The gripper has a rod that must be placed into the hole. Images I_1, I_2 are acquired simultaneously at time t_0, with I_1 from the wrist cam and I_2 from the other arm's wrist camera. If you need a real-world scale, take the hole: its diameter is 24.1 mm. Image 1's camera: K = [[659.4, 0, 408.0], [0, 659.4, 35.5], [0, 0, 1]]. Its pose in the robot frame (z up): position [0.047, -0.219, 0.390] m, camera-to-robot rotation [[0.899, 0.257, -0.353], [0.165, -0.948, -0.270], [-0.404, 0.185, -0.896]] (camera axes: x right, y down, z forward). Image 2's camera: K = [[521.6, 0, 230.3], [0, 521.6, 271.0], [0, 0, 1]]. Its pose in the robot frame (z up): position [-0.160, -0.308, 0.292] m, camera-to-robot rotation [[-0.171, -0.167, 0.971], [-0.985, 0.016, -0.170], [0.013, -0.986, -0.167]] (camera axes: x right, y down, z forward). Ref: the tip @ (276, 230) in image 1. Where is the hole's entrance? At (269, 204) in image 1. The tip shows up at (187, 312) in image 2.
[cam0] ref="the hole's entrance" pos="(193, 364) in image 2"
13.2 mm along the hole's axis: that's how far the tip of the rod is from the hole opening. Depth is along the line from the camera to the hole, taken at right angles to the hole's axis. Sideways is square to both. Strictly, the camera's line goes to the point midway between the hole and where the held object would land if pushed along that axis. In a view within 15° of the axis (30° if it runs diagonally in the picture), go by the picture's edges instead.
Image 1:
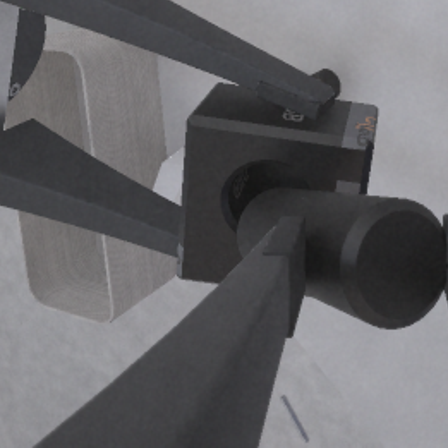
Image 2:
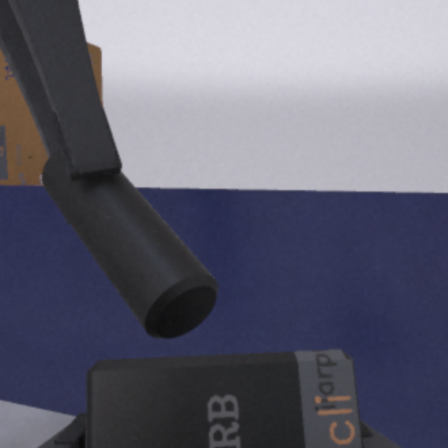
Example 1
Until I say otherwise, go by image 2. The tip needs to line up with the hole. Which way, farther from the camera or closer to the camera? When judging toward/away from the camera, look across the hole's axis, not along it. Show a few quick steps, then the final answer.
Image 2: tip at (187, 312), hole at (193, 364)
Image 1: tip at (276, 230), hole at (269, 204)
Let g be the gap along the axis, d the offset away from image 2's camera, and s the offset to the right in image 2
s ≈ -1.2 mm
In image 2 it looks 12.8 mm out along the axis: 1.0 g - 0.07 d = 12.8
In image 1 it looks 4.3 mm across the axis (right is positive): 0.99 d + 0.14 s = 4.3
Solving: g = 13.1 mm, d = 4.5 mm
So: closer

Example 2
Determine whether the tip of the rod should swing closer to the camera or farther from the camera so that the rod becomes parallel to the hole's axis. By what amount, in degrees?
farther, 26°

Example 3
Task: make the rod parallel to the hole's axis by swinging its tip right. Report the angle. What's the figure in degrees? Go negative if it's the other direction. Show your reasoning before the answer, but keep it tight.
Tip at (187, 312)
50 mm back along its center line: (98, 200)
If it were straight, that would be at (180, 133)
The difference has a component of 88.9 px left
At about 3.5 px/mm, that's 88.9 / 3.5 = 25.4 mm
Its back end leans asin(25.4 / 50) = 31° that way, so its tip points right
So: -31
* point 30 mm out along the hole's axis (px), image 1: (242, 270)
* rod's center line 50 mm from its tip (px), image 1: (358, 252)
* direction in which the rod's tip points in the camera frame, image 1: [-0.49, 0.17, 0.85]
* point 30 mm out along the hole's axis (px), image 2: (189, 243)
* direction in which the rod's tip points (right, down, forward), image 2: [0.58, 0.64, -0.51]
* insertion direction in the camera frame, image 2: [0.06, 0.97, -0.24]
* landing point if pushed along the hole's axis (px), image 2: (189, 365)
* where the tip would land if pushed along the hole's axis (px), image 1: (286, 204)

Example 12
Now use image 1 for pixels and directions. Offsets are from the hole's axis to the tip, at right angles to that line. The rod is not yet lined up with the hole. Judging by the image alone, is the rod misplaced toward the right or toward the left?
Toward the right

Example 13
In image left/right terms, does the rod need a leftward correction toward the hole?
Yes
